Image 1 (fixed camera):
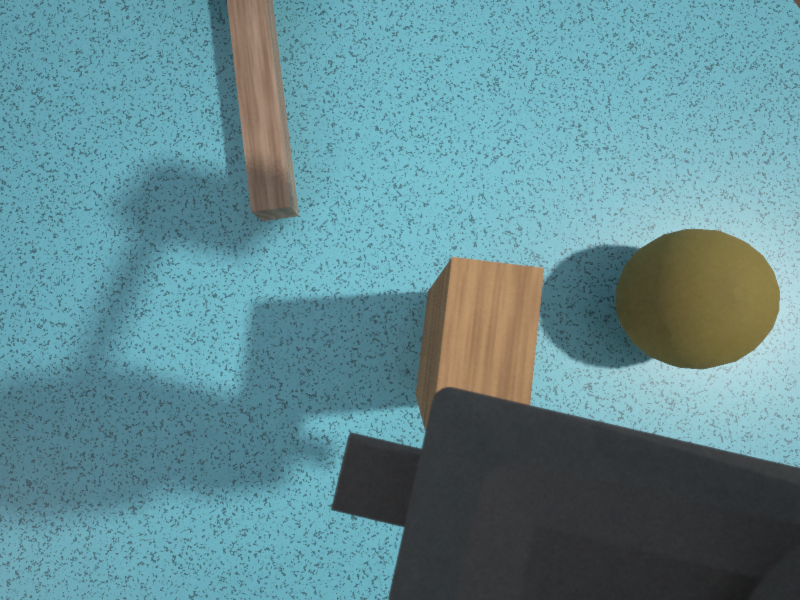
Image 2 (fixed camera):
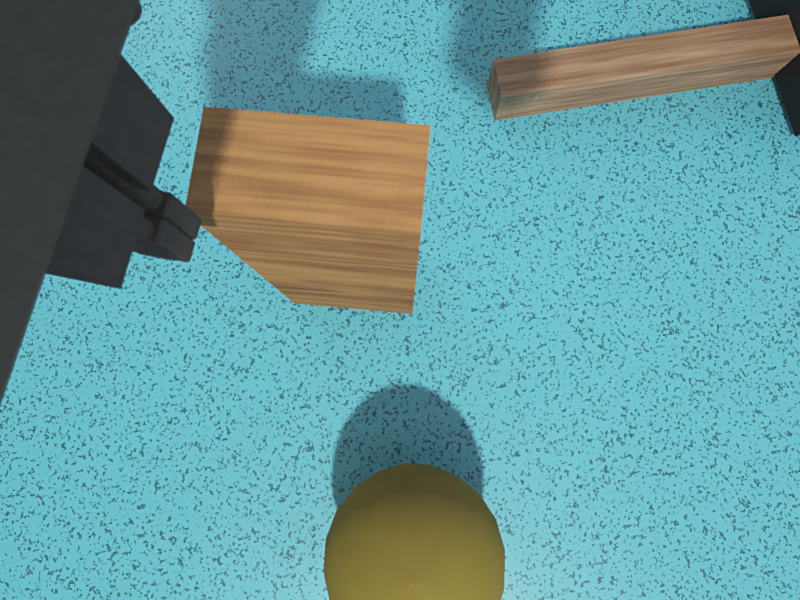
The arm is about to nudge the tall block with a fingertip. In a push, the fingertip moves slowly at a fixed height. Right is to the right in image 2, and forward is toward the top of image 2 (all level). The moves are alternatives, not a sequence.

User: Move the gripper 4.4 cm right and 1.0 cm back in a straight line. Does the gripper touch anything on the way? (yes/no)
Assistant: no

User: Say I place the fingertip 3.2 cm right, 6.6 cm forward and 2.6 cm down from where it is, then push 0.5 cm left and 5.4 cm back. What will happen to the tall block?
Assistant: It starts to tip over.
